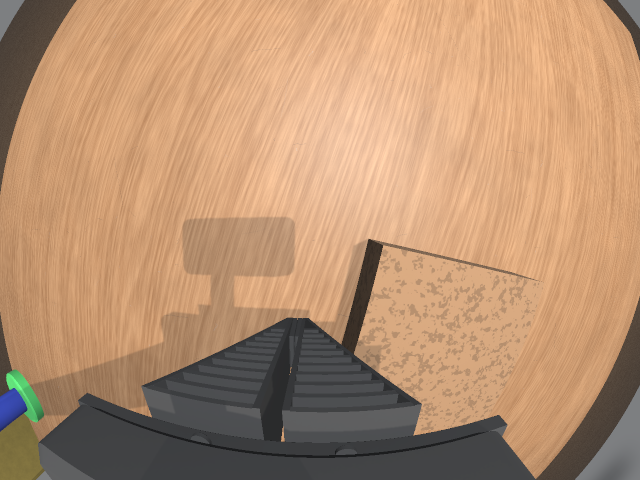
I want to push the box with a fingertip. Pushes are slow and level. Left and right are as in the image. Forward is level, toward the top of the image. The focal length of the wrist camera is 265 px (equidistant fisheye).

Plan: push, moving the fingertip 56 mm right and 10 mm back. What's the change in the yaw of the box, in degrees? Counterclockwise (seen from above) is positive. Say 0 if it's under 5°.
0
